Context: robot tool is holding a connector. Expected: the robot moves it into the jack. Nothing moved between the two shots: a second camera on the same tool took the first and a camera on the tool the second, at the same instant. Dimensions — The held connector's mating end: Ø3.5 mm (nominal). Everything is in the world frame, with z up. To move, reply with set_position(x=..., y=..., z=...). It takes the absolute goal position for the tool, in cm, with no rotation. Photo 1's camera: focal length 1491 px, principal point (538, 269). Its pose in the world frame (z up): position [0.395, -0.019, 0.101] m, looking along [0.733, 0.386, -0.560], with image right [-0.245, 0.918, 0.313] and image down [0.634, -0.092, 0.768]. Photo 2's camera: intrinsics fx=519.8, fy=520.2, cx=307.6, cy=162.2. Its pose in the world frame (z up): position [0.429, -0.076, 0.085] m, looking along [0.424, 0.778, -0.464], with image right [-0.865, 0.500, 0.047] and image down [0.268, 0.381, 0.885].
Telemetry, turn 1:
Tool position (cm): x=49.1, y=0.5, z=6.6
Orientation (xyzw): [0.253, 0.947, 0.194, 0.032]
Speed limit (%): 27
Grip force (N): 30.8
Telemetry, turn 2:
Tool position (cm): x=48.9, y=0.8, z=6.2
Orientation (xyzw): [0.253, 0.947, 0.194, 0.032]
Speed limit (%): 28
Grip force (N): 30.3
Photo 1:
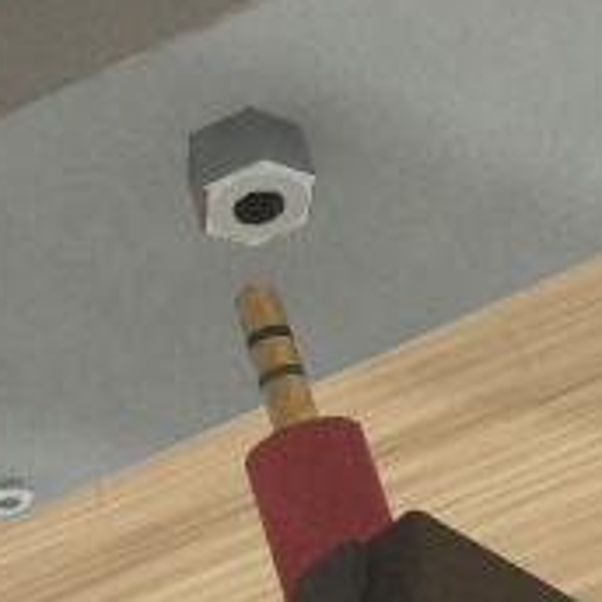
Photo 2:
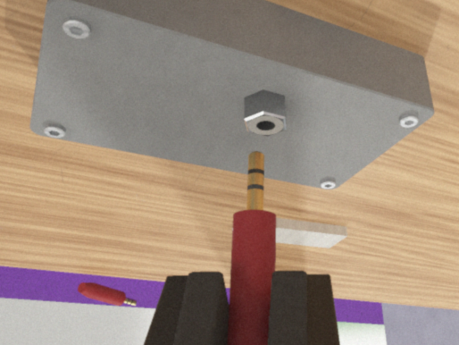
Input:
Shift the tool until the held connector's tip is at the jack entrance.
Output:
set_position(x=48.8, y=1.0, z=5.4)
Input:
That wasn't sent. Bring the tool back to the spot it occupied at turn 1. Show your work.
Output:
Now at x=48.9, y=0.8, z=6.2
Move by x=0.2, y=-0.3, z=0.4
x: 48.9 + 0.2 = 49.1
y: 0.8 - 0.3 = 0.5
z: 6.2 + 0.4 = 6.6
Answer: set_position(x=49.1, y=0.5, z=6.6)
